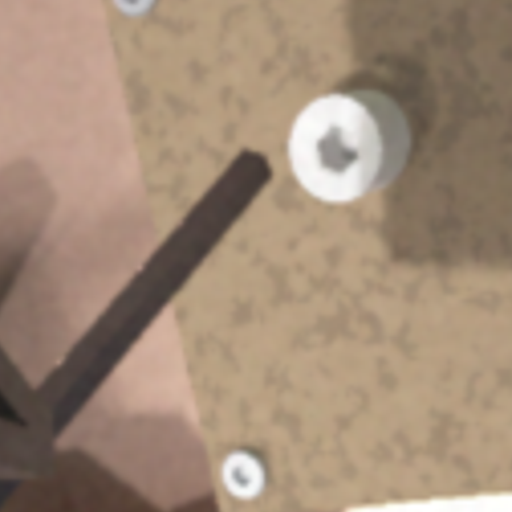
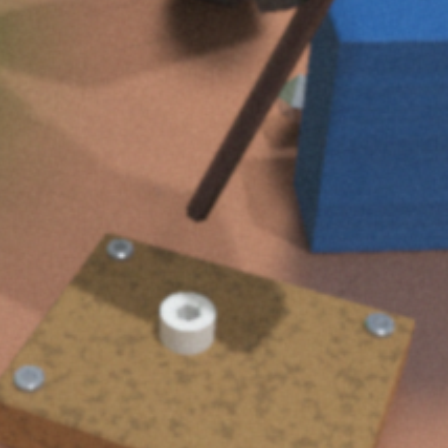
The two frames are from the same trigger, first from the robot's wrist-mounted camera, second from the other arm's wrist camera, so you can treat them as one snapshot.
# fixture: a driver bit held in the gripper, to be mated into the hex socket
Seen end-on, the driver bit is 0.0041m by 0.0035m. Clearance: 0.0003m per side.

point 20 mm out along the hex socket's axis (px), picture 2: [192, 222]
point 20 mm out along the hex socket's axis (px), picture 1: [222, 182]
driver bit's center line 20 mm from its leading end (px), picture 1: [147, 293]

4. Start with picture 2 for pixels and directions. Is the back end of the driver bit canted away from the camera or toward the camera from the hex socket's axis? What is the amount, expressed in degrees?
toward, 8 degrees

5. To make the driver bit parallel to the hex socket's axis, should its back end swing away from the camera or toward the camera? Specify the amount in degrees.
away, 8 degrees
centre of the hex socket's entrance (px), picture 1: [335, 149]
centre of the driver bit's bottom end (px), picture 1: [253, 167]
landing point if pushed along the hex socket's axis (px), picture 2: [191, 300]
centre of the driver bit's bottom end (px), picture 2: [195, 215]
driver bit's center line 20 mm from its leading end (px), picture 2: [242, 132]
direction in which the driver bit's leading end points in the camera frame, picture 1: [0.51, -0.64, 0.57]
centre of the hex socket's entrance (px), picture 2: [187, 311]
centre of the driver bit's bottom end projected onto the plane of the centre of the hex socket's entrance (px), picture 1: [361, 136]

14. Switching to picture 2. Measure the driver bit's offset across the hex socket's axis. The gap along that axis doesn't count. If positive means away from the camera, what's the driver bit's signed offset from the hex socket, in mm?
+3.0 mm

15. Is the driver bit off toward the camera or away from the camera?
away from the camera

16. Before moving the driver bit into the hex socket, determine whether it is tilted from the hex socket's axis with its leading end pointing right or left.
left

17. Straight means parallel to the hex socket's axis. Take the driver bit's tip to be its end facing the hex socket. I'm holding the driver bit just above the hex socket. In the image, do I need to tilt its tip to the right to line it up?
Yes

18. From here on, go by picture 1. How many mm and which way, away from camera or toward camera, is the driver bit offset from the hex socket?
3.0 mm toward the camera.

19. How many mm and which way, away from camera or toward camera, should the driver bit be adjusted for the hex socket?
3.0 mm away from the camera.

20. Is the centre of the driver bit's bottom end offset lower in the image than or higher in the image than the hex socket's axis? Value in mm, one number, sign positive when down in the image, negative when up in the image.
-0.5

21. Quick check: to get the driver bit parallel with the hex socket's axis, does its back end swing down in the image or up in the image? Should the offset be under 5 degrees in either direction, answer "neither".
up

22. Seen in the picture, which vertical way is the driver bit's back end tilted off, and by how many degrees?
Down, 21°
